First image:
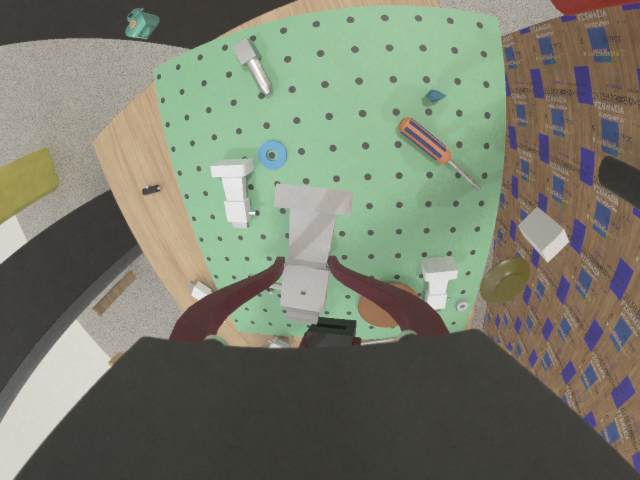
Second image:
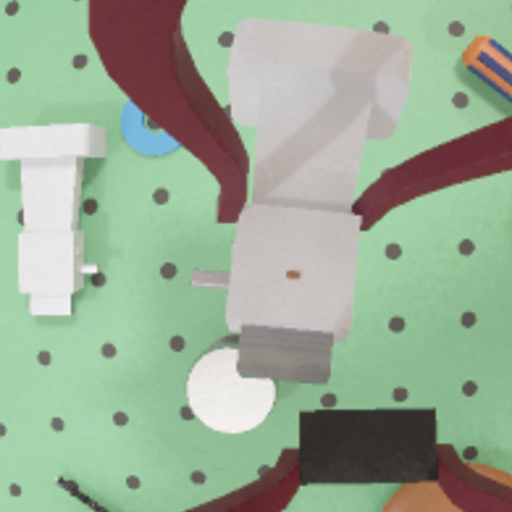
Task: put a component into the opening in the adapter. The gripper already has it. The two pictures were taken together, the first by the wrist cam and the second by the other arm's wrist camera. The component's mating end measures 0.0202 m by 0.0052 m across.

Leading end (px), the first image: (302, 320)
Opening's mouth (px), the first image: (331, 326)
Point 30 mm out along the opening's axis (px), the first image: (332, 284)
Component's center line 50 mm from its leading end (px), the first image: (310, 243)
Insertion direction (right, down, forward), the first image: [-0.02, 0.99, 0.10]
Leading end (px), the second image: (282, 379)
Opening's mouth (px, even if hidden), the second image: (363, 413)
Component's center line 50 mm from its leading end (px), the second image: (306, 170)
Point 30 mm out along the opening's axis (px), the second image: (360, 288)
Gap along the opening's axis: 6.8 mm
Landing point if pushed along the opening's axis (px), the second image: (282, 411)
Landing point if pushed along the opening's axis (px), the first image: (302, 329)
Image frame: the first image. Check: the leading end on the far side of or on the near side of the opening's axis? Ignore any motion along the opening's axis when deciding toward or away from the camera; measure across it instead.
Near side
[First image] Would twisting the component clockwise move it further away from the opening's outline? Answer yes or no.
No
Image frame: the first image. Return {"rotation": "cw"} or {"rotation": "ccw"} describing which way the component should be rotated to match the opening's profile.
{"rotation": "cw"}
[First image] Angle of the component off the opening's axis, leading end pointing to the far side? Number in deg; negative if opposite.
1
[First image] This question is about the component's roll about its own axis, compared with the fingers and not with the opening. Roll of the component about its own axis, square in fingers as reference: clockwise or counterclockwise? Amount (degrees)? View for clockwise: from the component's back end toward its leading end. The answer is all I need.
Clockwise, 10 deg
